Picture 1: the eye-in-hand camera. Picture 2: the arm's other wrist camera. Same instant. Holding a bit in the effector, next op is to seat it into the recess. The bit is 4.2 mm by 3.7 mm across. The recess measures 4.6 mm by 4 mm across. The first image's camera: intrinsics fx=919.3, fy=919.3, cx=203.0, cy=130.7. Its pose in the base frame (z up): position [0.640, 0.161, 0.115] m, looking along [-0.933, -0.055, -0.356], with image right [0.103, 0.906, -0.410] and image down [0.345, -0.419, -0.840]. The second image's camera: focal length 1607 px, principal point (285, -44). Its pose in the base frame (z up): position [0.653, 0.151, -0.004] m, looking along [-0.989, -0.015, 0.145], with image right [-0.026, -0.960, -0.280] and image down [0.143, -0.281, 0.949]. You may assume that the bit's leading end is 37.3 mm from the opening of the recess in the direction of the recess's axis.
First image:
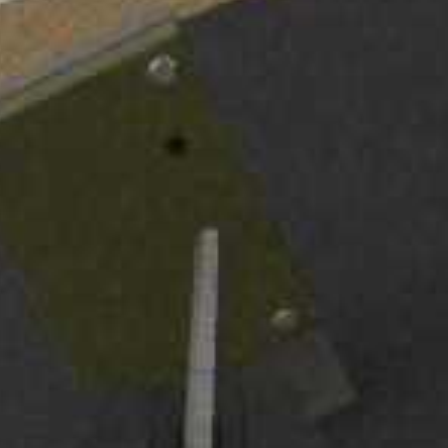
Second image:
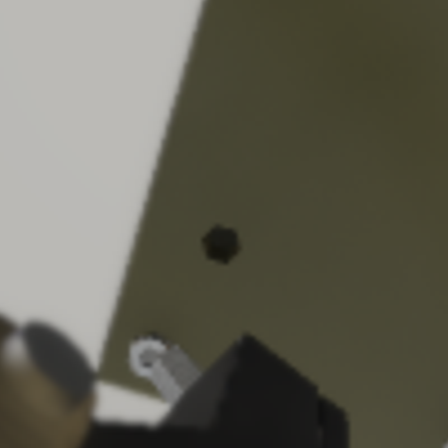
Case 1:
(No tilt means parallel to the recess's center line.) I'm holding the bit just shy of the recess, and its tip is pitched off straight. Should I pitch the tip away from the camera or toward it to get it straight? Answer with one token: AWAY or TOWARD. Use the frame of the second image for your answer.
TOWARD
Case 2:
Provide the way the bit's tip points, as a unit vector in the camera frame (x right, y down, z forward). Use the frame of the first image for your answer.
[0.04, -0.60, 0.80]
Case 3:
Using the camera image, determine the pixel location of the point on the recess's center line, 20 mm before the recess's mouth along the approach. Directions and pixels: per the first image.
(191, 189)
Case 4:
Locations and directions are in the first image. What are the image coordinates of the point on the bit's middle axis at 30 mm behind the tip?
(203, 410)
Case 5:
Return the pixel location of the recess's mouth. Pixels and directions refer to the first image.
(176, 147)
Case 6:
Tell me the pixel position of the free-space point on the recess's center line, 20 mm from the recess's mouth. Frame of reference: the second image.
(199, 307)
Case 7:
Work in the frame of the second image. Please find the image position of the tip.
(172, 368)
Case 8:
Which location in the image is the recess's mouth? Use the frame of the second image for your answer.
(221, 244)
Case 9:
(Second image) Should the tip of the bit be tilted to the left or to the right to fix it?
The tip should be tilted to the right.
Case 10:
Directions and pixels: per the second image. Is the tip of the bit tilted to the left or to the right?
The tip is tilted to the left.
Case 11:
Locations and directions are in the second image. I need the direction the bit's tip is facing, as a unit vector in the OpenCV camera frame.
[-0.26, -0.01, 0.96]
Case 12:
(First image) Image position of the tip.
(211, 237)
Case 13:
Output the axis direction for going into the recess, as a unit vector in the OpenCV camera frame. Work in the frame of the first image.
[-0.14, -0.33, 0.93]
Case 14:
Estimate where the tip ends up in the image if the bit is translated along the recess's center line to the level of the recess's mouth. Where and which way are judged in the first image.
(180, 149)
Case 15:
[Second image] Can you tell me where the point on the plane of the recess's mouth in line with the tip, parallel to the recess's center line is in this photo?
(219, 238)
